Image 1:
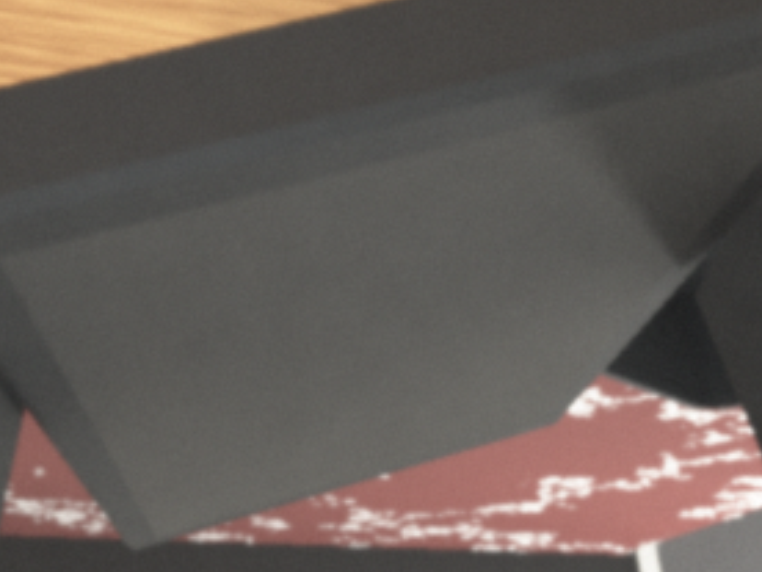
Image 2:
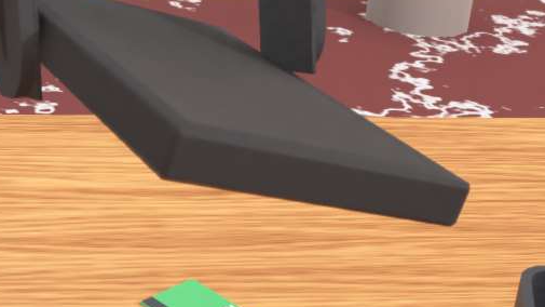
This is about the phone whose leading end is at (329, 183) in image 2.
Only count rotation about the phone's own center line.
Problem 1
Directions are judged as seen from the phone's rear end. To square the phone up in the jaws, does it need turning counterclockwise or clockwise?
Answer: clockwise
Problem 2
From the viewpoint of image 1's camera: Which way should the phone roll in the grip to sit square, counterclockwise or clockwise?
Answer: clockwise
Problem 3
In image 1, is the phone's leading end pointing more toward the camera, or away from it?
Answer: away
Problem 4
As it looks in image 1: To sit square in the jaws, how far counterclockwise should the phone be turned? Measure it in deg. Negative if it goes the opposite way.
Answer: -16
